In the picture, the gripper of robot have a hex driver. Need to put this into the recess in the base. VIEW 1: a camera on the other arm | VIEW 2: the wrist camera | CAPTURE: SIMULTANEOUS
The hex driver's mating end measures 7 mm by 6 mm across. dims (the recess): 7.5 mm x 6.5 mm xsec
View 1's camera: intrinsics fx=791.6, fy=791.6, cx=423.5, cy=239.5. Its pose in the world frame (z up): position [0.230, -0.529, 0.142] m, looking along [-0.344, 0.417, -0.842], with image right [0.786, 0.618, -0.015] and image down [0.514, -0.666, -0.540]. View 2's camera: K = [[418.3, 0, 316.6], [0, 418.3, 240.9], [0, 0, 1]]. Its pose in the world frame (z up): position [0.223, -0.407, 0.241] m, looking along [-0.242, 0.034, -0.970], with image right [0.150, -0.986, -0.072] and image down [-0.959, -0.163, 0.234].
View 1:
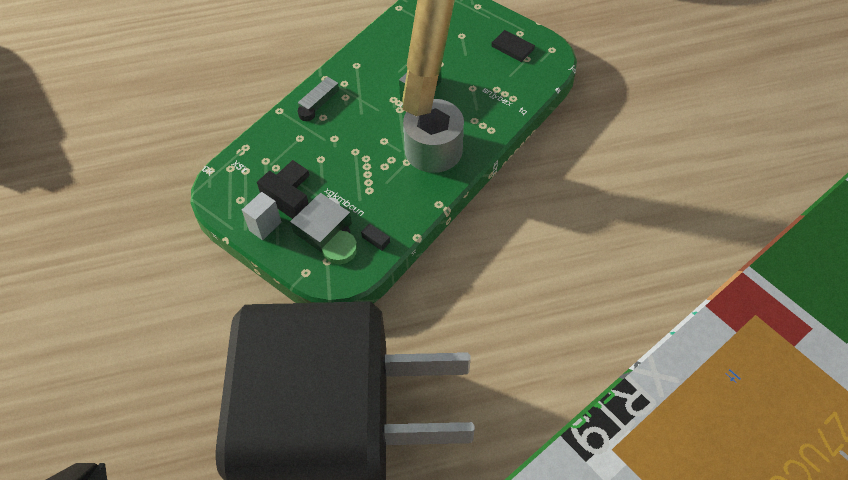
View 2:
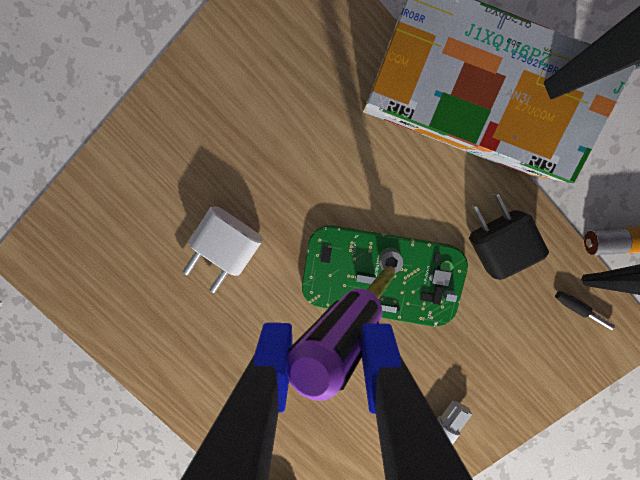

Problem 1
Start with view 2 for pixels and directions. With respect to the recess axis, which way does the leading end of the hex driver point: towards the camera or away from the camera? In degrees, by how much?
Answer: Away, 8 degrees
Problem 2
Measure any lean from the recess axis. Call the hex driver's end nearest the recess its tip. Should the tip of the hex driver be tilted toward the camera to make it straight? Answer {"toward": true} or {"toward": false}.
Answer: {"toward": true}
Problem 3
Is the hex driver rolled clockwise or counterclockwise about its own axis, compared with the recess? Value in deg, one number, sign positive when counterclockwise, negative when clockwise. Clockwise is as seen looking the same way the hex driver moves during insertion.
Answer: 9
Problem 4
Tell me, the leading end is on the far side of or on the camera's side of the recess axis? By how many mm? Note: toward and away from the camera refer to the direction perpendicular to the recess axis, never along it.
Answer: Far side, 4.1 mm
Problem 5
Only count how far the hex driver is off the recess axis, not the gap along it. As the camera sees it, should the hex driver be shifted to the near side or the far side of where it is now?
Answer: the near side
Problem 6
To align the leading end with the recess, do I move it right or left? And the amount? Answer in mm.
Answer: Right, 2.3 mm
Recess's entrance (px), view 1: (433, 121)
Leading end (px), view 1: (416, 108)
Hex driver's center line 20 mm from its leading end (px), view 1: (431, 23)
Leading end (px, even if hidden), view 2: (389, 271)
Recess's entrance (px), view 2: (391, 262)
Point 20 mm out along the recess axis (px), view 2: (395, 273)
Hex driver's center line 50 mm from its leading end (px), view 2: (368, 298)
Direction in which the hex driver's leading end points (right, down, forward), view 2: [0.35, -0.18, 0.92]
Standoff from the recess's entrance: 0.9 mm
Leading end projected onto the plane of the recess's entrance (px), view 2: (389, 270)
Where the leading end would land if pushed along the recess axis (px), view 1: (416, 111)
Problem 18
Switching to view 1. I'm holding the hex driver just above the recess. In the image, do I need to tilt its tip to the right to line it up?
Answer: Yes
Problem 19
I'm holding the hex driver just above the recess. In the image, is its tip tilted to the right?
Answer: No
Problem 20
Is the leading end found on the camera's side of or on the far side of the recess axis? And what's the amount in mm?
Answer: Far side, 3.0 mm
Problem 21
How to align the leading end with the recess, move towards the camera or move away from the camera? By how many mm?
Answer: Towards, 3.0 mm
